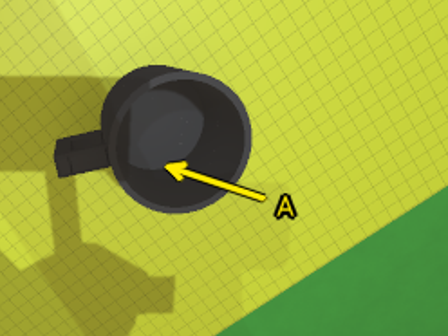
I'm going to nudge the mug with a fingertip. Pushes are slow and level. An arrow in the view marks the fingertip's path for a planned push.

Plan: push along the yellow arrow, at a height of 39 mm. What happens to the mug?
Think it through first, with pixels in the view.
The push goes from (263, 198) to (168, 166).
In the view, it goes mostly left.
The center of mass is at (152, 132).
The push's line passes below the center of mass.
Pushing left, below the center of mass, turns it clockwise.
Answer: It slides, and turns clockwise by about 25° (seen from above).
